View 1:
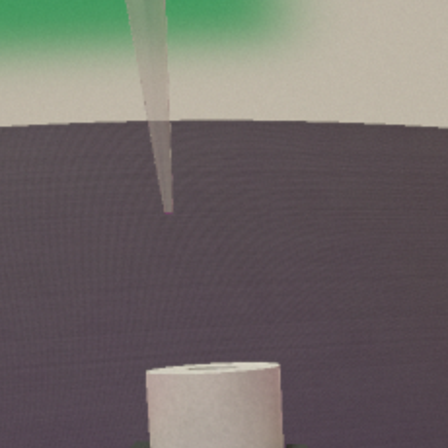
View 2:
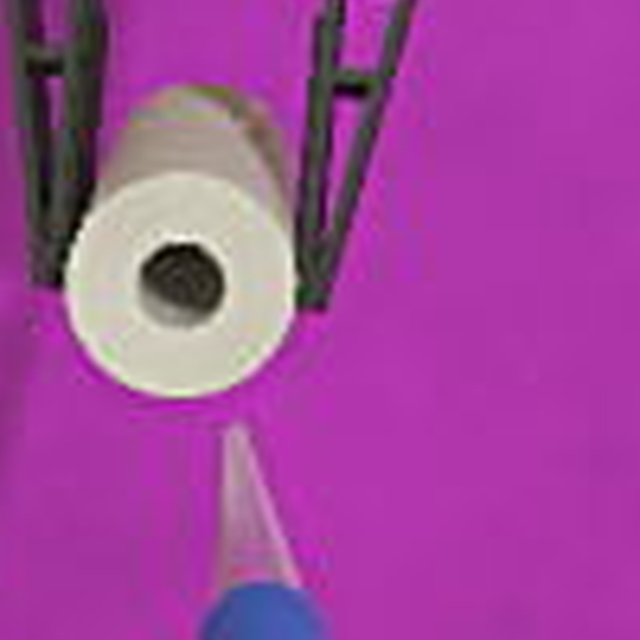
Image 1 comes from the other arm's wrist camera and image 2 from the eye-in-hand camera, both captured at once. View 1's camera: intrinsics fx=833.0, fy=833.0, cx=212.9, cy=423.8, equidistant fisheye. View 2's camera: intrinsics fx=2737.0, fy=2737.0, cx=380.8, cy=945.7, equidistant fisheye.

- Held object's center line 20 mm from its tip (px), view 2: (246, 511)
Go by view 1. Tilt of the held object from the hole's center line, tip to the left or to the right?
Right
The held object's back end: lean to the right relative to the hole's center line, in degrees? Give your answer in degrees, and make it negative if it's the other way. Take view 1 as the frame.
-3
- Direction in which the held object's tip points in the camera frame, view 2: [-0.09, -0.50, 0.86]
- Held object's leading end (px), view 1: (168, 213)
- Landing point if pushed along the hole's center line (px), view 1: (177, 366)
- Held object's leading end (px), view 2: (236, 433)
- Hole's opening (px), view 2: (181, 285)
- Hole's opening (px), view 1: (212, 367)
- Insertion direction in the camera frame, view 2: [-0.04, -0.42, 0.91]
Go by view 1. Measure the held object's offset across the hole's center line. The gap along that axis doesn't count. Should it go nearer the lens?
Yes
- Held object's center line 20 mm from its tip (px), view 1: (157, 109)
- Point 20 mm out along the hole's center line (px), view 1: (206, 250)
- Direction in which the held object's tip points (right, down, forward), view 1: [0.11, 0.99, 0.05]
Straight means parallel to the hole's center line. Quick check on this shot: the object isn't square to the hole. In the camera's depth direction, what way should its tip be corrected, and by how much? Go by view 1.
Away from the camera, 5°
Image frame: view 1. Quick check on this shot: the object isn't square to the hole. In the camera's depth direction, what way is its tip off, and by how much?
Toward the camera, 5°
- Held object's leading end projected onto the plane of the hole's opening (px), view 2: (239, 366)
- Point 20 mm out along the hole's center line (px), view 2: (174, 326)
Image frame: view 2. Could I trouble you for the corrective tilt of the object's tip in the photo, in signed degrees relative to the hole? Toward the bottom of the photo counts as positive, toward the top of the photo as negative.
+5°
